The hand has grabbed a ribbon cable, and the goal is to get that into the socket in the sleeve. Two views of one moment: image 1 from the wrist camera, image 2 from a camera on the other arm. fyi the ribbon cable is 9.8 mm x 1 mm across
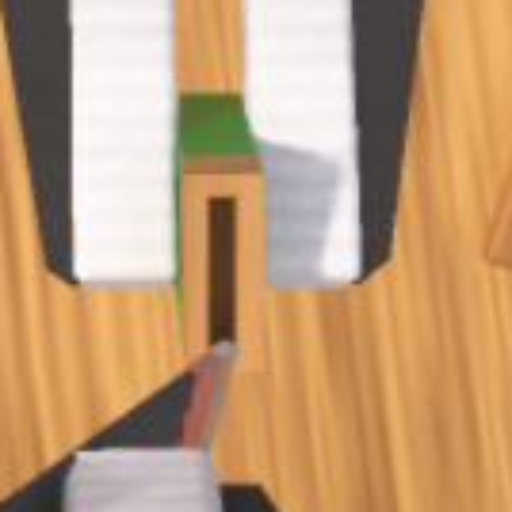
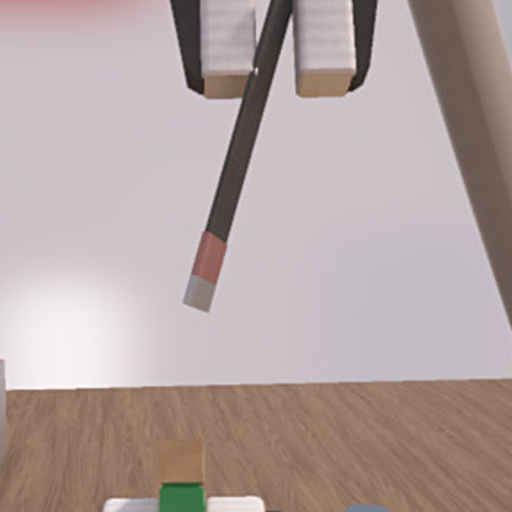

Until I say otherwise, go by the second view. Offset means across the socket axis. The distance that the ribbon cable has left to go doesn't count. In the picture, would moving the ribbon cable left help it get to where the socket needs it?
Yes
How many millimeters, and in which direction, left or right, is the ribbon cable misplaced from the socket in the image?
2 mm, right
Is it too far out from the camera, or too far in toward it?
Too far out from the camera, 3 mm.
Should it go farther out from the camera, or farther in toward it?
Farther in toward the camera, 3 mm.
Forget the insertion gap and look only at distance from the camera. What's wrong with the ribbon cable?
Too far from the camera.
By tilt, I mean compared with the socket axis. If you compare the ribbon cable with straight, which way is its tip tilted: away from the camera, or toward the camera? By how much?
Away from the camera, 9.9 degrees
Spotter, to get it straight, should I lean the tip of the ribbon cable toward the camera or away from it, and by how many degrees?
Toward the camera, 9.9°
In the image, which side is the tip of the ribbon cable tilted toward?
Left
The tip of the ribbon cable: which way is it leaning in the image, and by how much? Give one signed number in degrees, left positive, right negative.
16.7°
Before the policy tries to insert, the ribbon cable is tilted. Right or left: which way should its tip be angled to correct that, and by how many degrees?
Right, 16.7 degrees
